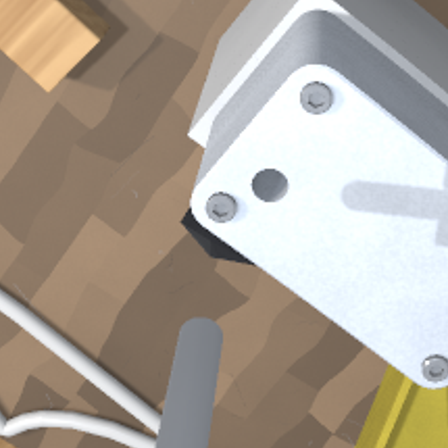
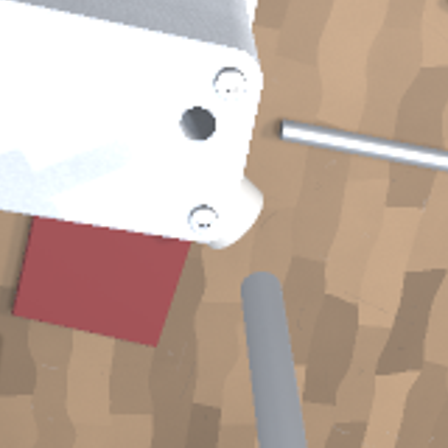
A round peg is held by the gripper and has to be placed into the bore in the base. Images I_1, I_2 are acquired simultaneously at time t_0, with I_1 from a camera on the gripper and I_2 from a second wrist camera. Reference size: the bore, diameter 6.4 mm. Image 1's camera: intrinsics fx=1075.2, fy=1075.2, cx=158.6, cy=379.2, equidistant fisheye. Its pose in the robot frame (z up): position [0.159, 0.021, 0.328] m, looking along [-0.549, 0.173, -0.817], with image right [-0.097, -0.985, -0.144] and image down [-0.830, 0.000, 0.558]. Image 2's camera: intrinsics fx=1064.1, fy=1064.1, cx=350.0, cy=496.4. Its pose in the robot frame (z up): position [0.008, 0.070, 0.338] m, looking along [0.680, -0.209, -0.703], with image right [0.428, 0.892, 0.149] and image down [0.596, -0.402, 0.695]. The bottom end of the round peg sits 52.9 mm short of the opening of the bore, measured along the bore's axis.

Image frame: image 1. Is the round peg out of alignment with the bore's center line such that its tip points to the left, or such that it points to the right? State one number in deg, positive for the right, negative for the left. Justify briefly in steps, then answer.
Tip at (201, 335)
20 mm back along its center line: (185, 422)
If it were straight, that would be at (181, 426)
The difference has a component of 3.2 px to the right
At about 8.78 px/mm, that's 3.2 / 8.78 = 0.4 mm
Its back end leans asin(0.4 / 20) = 1° that way, so its tip points to the left
Answer: -1

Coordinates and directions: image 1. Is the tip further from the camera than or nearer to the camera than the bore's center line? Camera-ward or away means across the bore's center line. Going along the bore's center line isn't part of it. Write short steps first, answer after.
Image 1: tip at (201, 335), bore at (269, 185)
Image 2: tip at (260, 287), bore at (197, 124)
Let g be the gap along the axis, d the offset away from image 1's camera, and s the offset to the right in image 1
s ≈ -6.2 mm
In image 1 it looks 20.3 mm out along the axis: 0.4 g + 0.91 d + 0.04 s = 20.3
In image 2 it looks 22.0 mm out along the axis: 0.42 g - 0.88 d + 0.21 s = 22.0
Solving: g = 53.5 mm, d = -0.9 mm
Answer: Nearer
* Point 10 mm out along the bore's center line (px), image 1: (266, 209)
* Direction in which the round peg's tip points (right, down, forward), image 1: [0.12, -0.53, 0.84]
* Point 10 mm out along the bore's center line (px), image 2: (200, 150)
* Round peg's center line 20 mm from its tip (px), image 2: (273, 379)
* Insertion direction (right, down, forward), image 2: [-0.15, -0.70, 0.70]
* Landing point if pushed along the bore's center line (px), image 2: (233, 118)
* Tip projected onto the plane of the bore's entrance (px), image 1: (235, 174)
